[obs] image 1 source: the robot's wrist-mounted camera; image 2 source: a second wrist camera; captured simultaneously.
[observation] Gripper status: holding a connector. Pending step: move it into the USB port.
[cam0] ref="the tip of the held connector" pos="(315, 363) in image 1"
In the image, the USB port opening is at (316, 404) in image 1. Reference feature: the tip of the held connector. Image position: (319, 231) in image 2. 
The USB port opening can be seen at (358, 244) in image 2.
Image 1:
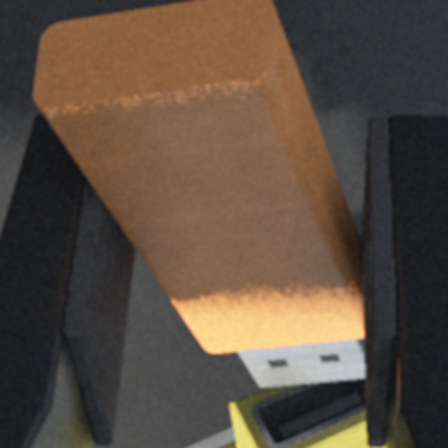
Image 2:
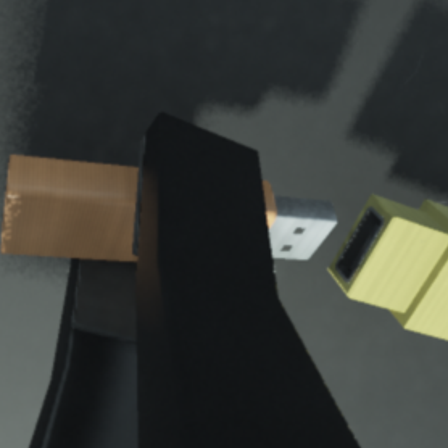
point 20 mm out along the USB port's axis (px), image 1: (310, 304)
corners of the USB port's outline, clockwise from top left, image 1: (255, 409), (356, 364), (377, 399), (274, 446)
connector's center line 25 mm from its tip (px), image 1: (255, 246)
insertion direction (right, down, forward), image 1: [0.05, 0.61, 0.79]
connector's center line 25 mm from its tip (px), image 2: (182, 220)
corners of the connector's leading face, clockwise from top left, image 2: (332, 200), (338, 221), (308, 260), (302, 239)
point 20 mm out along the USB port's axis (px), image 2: (263, 214)
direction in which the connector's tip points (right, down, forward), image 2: [0.96, 0.08, 0.28]
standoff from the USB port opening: 8.6 mm
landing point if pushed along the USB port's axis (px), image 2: (359, 243)
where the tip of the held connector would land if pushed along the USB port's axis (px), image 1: (318, 403)

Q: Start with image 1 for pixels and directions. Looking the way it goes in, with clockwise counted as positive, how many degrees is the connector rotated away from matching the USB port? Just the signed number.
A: +26.5

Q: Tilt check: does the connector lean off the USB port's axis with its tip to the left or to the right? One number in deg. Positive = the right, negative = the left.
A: 10.8

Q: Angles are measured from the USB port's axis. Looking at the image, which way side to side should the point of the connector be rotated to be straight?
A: Left

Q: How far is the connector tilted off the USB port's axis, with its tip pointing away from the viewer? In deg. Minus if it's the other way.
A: 5.5

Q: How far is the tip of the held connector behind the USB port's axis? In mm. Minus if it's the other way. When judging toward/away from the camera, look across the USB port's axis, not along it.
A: 0.1
